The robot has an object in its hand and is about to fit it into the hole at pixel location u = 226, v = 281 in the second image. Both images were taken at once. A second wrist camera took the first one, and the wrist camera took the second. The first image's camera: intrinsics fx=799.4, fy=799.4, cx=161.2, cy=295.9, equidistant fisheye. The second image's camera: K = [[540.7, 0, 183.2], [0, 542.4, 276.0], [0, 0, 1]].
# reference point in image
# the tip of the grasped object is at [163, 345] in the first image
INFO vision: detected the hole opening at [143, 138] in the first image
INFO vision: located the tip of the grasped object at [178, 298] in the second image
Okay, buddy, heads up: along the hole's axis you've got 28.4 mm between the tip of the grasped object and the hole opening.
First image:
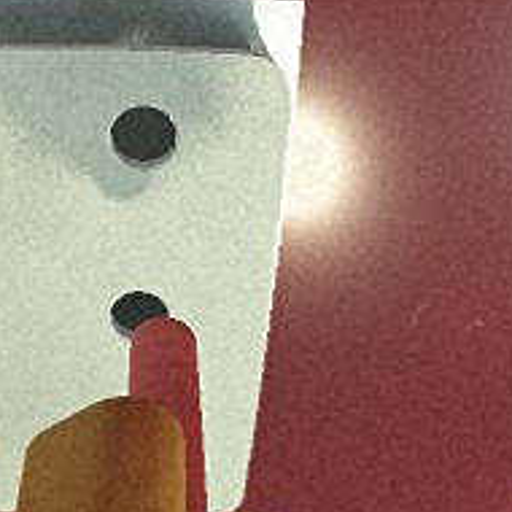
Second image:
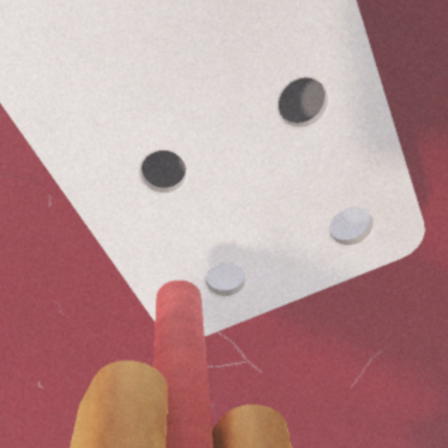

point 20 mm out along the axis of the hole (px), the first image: [140, 191]
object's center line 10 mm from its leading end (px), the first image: [163, 388]
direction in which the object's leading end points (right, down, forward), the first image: [0.00, -0.51, 0.86]
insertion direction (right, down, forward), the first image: [0.00, -0.54, 0.84]
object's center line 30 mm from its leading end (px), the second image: [181, 415]
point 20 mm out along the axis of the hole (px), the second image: [232, 330]
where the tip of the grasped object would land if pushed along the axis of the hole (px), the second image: [178, 229]
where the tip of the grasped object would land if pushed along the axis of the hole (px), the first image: [163, 246]
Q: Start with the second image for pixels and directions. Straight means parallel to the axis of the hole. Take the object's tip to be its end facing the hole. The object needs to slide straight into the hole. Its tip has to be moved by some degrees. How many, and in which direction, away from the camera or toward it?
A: 2 degrees, away from the camera.
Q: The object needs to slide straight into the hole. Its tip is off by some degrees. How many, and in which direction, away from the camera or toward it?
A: 2 degrees, toward the camera.
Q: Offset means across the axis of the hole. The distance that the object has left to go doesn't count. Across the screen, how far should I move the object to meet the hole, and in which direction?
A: 11.1 mm to the right
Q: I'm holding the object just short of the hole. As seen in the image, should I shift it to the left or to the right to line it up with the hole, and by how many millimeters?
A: To the right, 11.1 mm
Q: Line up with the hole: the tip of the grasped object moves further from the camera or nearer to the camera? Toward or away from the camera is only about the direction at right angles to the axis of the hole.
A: further
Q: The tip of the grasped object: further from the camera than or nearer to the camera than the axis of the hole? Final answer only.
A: nearer
